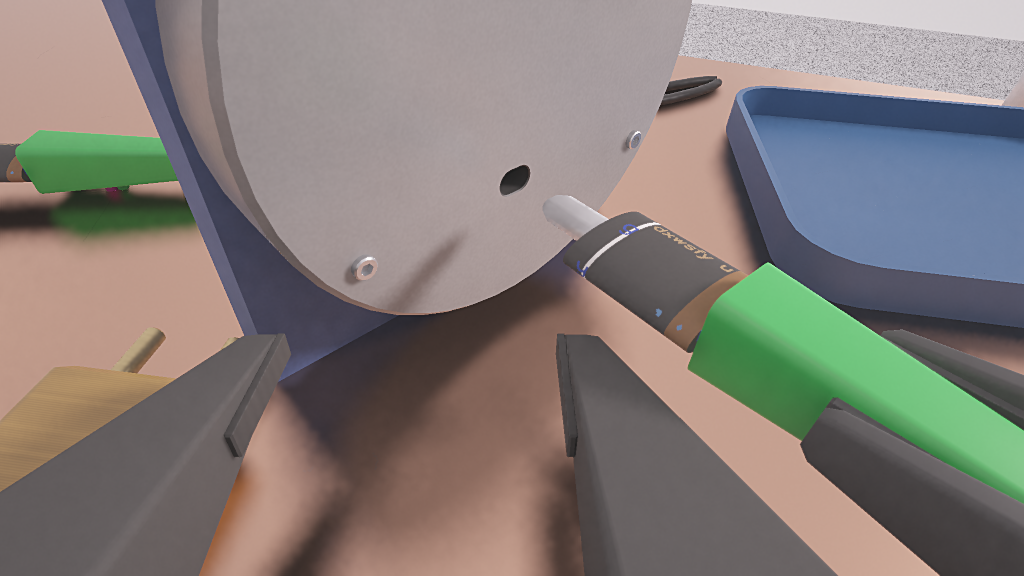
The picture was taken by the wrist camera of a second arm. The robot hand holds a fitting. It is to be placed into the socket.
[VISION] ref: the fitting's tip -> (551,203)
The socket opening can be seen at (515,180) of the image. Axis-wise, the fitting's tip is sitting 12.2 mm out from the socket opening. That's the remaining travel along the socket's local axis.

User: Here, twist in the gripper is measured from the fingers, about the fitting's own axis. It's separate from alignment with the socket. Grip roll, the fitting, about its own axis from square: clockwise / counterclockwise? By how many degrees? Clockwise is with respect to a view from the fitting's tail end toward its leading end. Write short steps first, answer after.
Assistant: Across its leading end, its midline runs from (551,210) to (552,196)
Square in the fingers, that would run from (551,210) to (552,196)
So it's rolled about 0°
=> 0°
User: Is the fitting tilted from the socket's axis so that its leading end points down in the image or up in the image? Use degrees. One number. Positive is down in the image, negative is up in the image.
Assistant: -2
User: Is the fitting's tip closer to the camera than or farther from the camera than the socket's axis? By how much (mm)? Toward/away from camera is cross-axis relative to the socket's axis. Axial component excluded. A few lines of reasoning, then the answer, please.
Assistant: Leading end at (551,203), socket at (515,180)
Gap along the axis ≈ 12.2 mm
Pushed straight in, it lands at (510,180)
Its miss has a component of 4.3 px closer to the camera
Scale that way ≈ 2.87 px/mm
Offset = 4.3 / 2.87 = 1.5 mm
=> closer, 1.5 mm
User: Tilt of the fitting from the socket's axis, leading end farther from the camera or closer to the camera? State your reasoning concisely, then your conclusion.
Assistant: Leading end at (551,203)
50 mm back along its center line: (782,352)
If it were straight, that would be at (791,342)
The difference has a component of 1.9 px closer to the camera
At about 0.81 px/mm, that's 1.9 / 0.81 = 2.3 mm
Its tail end leans asin(2.3 / 50) = 3° that way, so its leading end points farther from the camera
=> farther
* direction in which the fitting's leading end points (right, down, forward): [-0.63, -0.52, 0.57]
